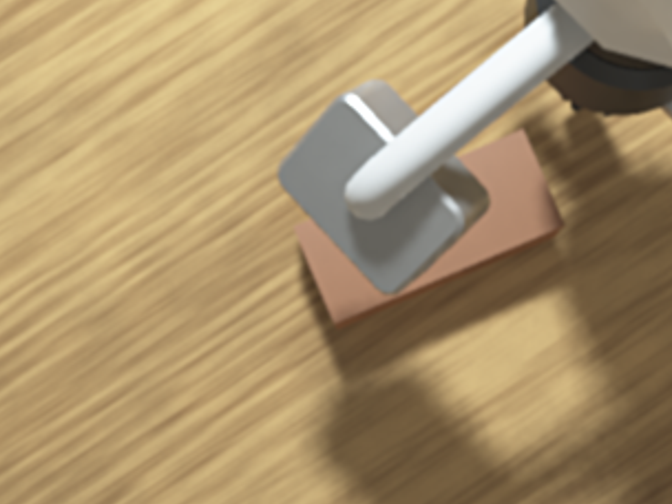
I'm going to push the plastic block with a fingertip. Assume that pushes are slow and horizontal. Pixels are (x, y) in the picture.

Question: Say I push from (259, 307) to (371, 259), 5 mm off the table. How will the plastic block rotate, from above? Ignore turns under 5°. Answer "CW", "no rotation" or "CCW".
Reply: no rotation
